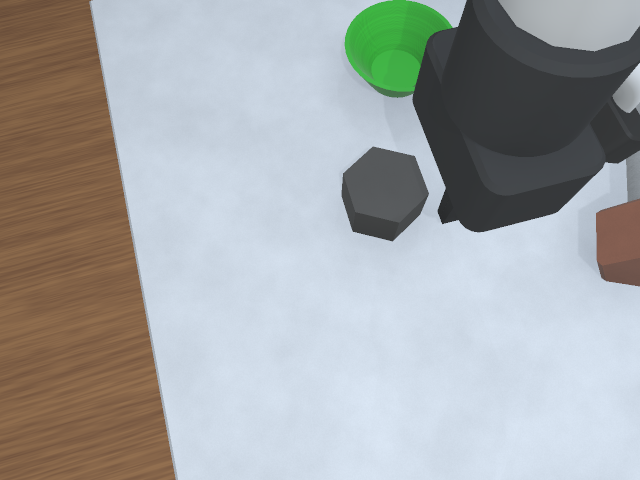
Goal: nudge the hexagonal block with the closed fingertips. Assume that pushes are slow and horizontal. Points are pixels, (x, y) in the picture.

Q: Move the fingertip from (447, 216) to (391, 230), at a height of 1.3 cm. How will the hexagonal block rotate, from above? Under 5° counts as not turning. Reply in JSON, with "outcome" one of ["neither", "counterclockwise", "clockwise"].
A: {"outcome": "clockwise"}
